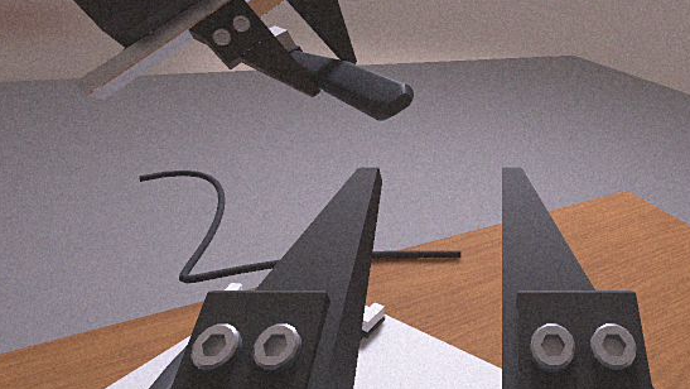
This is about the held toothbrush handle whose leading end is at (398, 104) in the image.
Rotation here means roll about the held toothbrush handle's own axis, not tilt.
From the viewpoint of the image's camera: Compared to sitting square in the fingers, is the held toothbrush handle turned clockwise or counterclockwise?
Clockwise

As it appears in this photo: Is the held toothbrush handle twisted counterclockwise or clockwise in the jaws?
Clockwise
